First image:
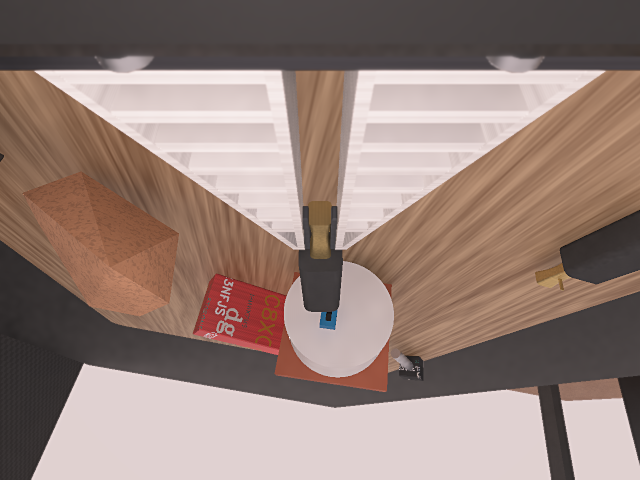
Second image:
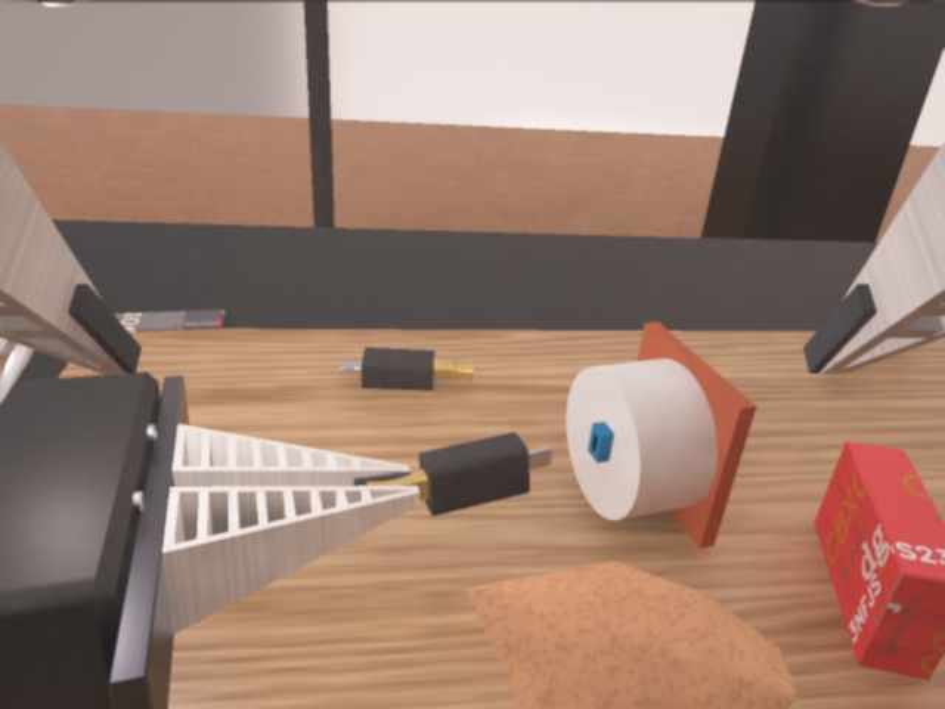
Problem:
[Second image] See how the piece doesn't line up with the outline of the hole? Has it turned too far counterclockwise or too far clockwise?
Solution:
counterclockwise
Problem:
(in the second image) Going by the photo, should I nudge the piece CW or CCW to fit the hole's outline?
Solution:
Nudge it 8° CW.
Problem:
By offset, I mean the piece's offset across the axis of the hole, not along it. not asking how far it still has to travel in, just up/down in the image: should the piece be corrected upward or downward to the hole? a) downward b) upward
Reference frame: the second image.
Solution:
b
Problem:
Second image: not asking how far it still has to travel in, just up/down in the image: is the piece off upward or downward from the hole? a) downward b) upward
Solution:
a
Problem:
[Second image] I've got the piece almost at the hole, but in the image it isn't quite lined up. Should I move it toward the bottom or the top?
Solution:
top
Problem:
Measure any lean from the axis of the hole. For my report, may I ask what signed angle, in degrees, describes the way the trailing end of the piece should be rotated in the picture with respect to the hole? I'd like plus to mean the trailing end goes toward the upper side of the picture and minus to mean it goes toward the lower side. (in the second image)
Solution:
+4°
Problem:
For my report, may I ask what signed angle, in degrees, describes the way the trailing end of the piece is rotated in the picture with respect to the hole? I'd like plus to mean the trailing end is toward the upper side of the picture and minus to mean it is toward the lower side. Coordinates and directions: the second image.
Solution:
-4°
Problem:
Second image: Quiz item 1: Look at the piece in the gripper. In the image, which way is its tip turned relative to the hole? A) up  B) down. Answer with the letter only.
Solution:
A
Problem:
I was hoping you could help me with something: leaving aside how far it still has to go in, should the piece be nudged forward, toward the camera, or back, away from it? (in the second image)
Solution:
back
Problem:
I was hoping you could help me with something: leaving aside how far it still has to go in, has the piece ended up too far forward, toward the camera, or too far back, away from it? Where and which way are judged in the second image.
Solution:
forward
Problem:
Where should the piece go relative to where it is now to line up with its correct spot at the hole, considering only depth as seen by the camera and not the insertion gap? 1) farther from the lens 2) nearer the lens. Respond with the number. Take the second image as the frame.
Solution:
1
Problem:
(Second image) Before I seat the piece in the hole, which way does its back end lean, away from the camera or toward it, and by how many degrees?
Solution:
Away from the camera, by 2 degrees.
